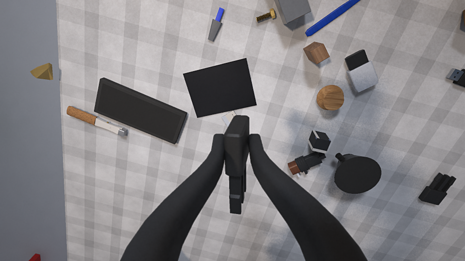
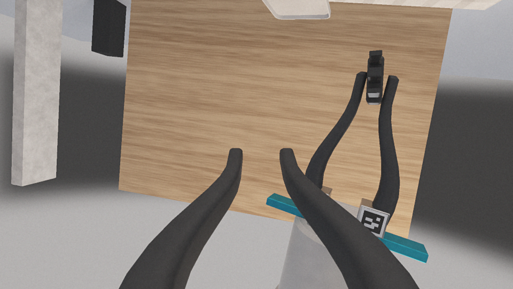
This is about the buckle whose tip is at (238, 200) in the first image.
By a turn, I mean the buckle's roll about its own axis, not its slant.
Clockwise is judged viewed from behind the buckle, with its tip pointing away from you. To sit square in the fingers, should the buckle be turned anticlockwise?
Yes

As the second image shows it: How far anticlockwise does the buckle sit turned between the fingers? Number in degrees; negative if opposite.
+11
